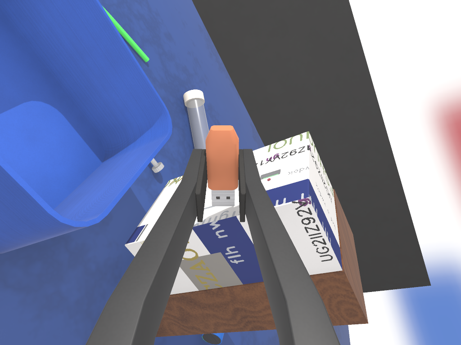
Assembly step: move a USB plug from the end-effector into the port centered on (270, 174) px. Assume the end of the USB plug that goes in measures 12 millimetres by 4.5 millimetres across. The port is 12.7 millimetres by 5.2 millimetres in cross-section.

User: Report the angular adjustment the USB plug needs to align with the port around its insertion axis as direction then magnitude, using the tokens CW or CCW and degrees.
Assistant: CW 13

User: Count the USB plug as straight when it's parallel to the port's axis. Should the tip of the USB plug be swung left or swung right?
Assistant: It should be swung right.

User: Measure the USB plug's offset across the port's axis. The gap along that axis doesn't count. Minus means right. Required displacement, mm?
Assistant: -31 mm

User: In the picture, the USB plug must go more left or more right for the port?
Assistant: More right

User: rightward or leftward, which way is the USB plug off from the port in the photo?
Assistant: leftward

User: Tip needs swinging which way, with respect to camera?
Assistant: Toward the camera.

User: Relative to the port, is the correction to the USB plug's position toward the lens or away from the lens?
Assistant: Away from the lens

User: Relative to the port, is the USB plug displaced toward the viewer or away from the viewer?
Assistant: Toward the viewer

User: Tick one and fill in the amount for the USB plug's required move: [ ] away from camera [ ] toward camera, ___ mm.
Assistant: Away from camera, 12 mm
